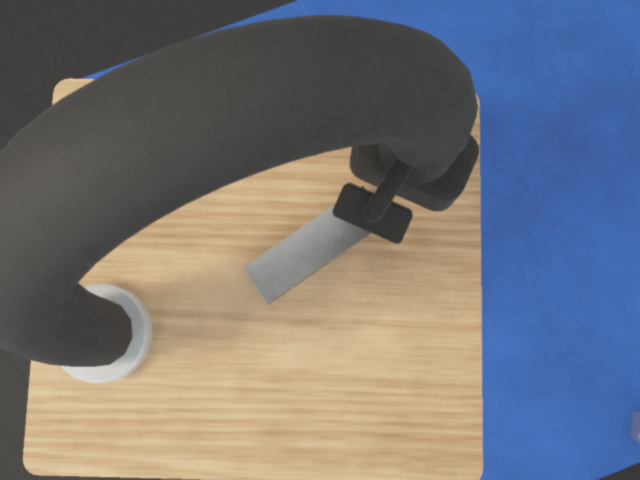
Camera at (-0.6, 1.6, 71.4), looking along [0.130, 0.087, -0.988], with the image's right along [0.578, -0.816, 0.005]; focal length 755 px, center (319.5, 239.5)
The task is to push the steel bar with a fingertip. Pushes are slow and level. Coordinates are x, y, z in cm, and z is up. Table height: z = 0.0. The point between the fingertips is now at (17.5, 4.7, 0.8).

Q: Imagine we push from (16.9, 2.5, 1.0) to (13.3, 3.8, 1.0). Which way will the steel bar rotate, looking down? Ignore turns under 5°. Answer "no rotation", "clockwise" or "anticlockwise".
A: no rotation
